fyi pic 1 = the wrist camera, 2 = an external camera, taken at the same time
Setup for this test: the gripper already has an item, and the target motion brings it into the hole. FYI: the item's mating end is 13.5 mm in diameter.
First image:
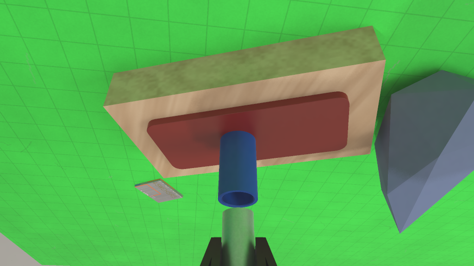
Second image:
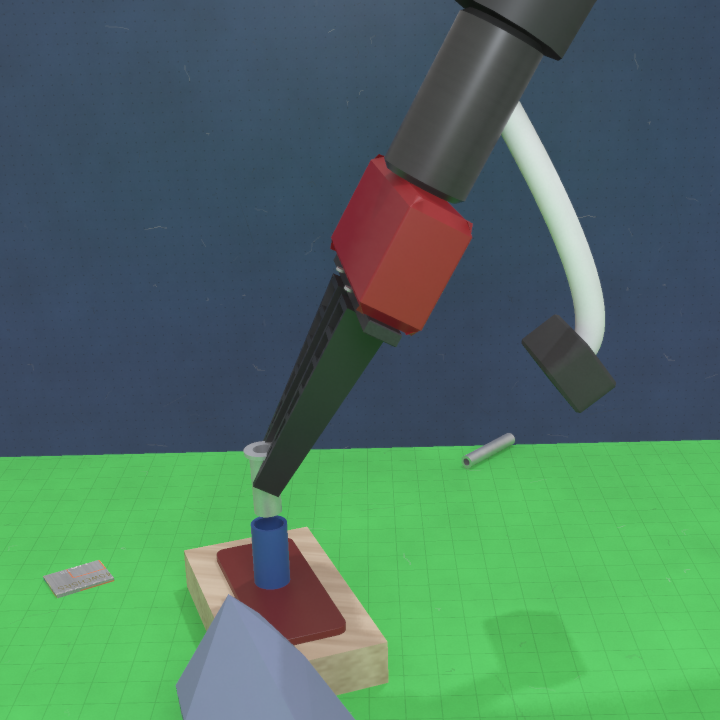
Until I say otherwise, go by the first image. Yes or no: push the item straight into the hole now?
Yes. It's lined up and straight, so guide it straight in.
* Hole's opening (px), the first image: [237, 199]
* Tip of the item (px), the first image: [237, 213]
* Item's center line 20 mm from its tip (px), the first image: [238, 261]
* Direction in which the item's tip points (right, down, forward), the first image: [-0.01, -0.82, 0.57]
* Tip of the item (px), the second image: [268, 510]
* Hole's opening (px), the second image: [268, 523]
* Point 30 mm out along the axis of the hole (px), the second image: [265, 466]
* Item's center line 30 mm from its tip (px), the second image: [263, 454]
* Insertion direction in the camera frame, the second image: [0.02, 0.94, 0.34]
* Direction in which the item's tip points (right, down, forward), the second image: [0.05, 0.94, 0.35]
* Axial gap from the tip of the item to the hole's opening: 7 mm
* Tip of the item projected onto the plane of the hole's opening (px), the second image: [268, 523]
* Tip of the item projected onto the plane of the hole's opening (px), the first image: [237, 199]
